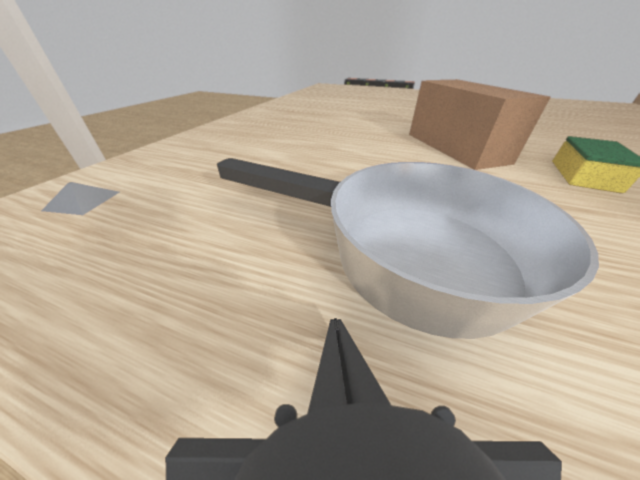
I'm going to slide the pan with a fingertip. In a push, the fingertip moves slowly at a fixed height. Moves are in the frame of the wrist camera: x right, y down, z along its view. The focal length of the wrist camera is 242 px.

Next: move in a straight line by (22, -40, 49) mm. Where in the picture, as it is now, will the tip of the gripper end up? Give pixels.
(358, 258)

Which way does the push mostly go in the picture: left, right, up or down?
up

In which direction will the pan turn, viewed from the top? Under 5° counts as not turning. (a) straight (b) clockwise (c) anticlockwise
b
